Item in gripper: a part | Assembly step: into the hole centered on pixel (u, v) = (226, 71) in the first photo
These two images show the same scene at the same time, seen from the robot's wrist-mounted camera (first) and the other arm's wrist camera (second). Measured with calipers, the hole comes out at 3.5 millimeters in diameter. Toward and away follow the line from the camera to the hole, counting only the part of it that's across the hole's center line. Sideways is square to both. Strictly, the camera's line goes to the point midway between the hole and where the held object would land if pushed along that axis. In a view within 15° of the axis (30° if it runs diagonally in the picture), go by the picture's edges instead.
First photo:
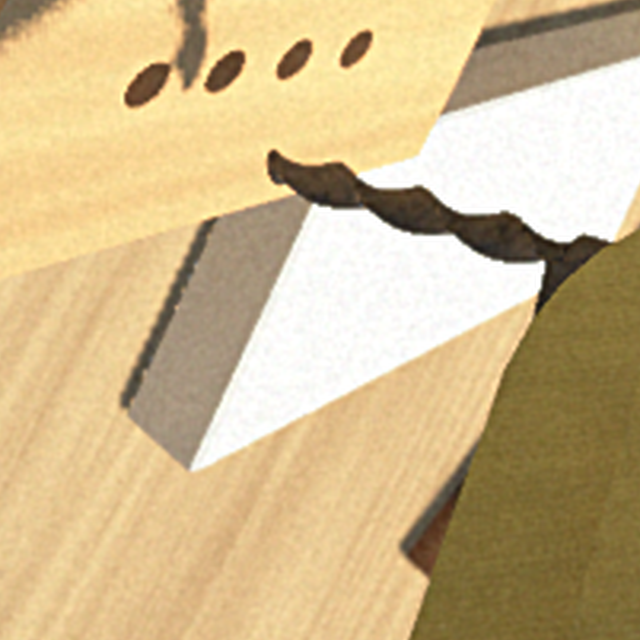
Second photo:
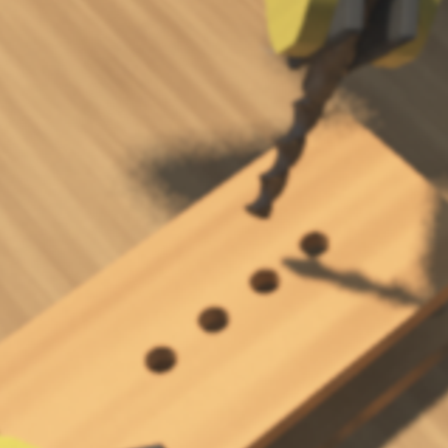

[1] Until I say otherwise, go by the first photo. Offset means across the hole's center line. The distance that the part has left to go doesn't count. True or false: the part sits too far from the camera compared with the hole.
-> False
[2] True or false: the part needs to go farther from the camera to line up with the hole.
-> True
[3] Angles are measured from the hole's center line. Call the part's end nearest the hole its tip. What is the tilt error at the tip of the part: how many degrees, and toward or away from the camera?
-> 17° away from the camera
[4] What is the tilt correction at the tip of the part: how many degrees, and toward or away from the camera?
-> 17° toward the camera
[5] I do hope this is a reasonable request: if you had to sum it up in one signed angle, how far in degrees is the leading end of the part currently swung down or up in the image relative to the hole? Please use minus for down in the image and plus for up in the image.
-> -13°
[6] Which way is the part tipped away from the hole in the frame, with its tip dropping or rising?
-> dropping
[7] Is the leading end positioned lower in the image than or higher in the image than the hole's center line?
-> Lower
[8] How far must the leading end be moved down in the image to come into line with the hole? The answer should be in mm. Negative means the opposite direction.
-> -3
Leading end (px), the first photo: (275, 167)
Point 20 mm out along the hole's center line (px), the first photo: (423, 219)
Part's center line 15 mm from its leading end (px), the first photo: (435, 215)
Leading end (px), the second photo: (256, 212)
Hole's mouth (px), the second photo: (265, 280)
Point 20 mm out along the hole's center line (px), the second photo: (240, 171)
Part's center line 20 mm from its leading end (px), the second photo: (300, 124)
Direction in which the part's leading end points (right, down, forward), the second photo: [-0.36, 0.33, 0.87]
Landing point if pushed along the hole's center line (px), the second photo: (266, 258)
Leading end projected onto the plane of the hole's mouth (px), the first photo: (191, 102)
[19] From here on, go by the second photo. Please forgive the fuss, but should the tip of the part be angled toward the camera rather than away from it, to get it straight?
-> Yes
